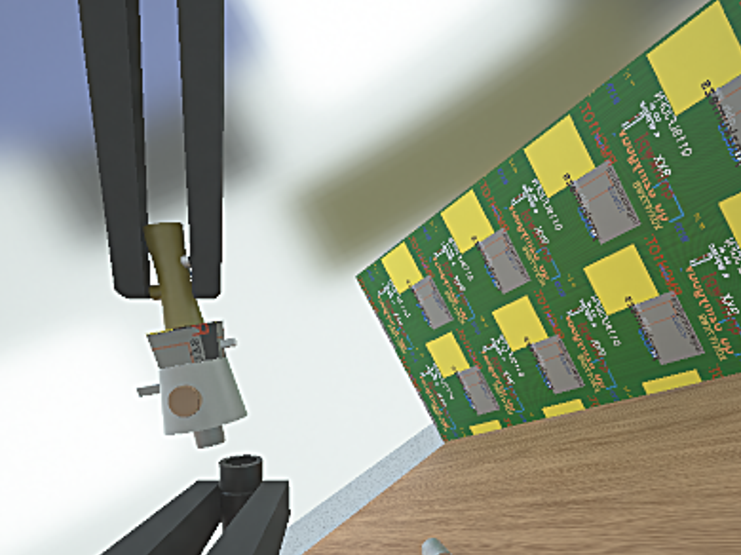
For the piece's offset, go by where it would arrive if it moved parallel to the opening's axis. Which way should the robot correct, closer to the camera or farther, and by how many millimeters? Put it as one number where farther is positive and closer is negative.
-8 mm

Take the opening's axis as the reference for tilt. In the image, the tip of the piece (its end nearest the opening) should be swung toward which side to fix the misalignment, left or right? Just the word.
left

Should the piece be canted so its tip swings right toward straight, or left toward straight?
Left

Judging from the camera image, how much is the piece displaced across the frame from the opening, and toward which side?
8 mm toward the left

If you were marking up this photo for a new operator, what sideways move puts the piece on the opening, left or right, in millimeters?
Right, 8 mm

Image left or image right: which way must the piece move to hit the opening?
Image right

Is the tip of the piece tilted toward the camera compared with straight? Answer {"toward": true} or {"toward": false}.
{"toward": true}

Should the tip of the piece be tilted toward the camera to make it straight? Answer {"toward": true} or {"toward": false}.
{"toward": false}

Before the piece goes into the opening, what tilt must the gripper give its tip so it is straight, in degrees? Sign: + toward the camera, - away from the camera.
-5°
